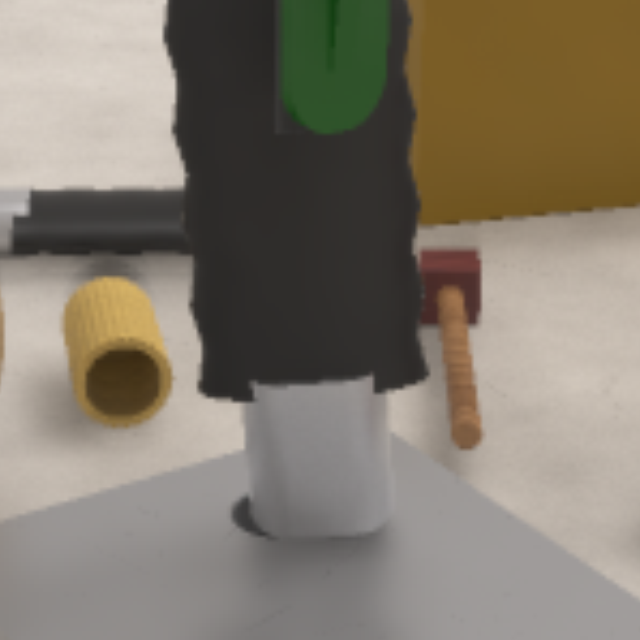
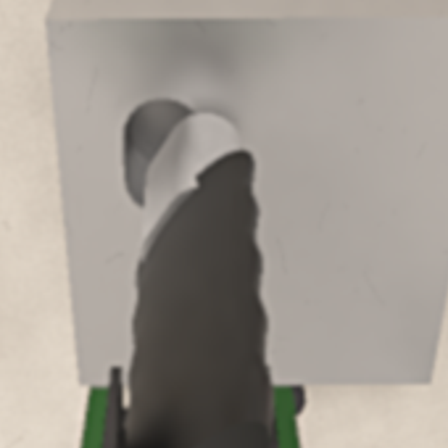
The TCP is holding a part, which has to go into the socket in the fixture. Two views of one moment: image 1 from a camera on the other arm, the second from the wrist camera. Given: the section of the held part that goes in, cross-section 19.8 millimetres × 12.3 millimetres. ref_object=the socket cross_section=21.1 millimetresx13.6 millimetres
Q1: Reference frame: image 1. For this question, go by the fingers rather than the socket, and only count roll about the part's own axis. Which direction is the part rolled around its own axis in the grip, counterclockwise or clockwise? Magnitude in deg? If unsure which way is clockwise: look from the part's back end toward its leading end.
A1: Clockwise, 32 degrees
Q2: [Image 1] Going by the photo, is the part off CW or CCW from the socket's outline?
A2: It's off 32° CW.
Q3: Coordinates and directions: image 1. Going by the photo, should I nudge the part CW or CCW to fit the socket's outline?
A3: Nudge it 32° CCW.
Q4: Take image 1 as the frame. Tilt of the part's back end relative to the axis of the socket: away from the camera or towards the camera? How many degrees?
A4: Towards, 2 degrees
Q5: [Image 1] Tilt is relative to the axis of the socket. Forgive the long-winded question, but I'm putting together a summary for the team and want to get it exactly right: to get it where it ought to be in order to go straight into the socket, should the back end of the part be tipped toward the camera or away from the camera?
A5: Away
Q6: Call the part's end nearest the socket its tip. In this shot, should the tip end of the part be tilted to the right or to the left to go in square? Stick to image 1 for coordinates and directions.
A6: It should be tilted to the left.
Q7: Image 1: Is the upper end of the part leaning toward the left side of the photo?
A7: Yes
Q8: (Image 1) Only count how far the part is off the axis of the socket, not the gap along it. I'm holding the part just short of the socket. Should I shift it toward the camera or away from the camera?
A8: I should shift it away from the camera.
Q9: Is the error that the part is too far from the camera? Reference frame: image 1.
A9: No
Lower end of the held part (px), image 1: [323, 514]
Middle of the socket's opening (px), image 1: [302, 504]
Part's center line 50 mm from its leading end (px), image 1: [298, 180]
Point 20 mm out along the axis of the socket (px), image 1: [304, 375]
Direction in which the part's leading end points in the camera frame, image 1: [0.08, 0.93, 0.36]
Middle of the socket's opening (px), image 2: [163, 159]
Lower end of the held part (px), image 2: [192, 161]
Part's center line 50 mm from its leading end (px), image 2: [191, 348]
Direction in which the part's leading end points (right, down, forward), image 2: [0.01, -0.68, 0.73]
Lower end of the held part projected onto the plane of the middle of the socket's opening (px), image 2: [192, 158]
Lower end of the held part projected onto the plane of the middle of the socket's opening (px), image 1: [322, 520]
